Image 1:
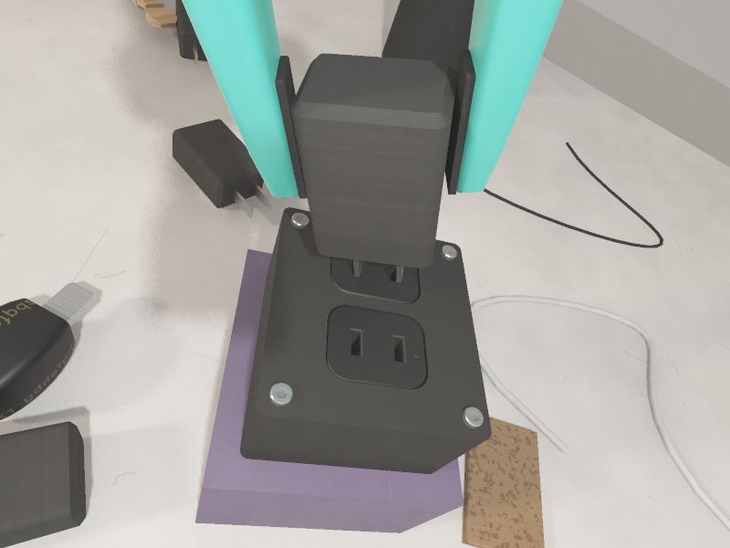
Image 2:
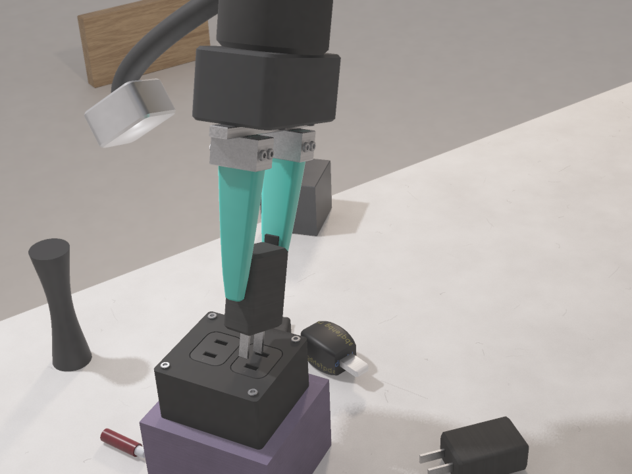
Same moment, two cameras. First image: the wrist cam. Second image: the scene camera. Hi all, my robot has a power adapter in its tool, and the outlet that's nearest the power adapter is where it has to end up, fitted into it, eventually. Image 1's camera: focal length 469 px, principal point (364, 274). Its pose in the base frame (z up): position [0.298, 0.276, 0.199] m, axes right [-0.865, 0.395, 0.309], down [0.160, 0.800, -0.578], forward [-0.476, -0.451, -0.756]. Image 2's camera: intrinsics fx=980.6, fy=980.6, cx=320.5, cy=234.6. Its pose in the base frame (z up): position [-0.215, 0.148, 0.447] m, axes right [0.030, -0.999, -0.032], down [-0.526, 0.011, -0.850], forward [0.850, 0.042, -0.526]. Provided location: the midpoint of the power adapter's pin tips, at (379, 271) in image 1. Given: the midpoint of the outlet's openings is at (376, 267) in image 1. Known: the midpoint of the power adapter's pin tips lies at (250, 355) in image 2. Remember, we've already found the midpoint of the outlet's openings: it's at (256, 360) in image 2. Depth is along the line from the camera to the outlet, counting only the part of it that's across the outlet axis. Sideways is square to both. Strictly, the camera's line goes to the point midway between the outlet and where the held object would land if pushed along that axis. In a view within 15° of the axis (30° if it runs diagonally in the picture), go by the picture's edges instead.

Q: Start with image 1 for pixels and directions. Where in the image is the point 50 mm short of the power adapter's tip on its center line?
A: (376, 138)

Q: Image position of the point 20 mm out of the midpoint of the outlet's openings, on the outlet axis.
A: (399, 225)

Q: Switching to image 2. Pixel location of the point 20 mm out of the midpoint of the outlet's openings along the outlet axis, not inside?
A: (254, 332)

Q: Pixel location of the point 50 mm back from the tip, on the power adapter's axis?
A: (257, 271)

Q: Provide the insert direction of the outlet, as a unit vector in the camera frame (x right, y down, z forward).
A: [0.03, 0.85, 0.53]

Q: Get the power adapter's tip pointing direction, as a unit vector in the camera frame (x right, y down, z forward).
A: [-0.09, 0.97, 0.22]

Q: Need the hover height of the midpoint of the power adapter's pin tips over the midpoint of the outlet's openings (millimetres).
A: 3 mm

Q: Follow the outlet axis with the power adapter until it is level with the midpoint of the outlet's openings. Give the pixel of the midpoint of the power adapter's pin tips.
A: (251, 358)

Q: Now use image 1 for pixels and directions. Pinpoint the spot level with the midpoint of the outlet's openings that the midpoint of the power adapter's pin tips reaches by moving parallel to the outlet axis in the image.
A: (376, 276)

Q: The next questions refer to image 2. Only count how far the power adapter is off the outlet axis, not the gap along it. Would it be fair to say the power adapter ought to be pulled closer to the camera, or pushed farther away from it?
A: pulled

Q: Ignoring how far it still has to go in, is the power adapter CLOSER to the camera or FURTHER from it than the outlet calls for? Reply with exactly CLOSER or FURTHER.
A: FURTHER

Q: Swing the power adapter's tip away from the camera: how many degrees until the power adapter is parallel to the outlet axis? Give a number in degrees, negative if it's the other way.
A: 18

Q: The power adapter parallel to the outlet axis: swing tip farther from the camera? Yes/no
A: yes

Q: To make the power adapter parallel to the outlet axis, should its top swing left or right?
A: left

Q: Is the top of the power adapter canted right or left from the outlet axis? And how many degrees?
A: right, 9 deg

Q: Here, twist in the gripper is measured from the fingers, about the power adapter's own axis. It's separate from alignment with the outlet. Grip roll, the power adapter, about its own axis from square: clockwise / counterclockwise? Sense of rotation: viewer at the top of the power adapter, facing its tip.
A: clockwise

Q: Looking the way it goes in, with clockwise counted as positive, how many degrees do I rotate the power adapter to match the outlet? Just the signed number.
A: -11

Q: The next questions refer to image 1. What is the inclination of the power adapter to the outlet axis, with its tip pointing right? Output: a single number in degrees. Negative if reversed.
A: 17
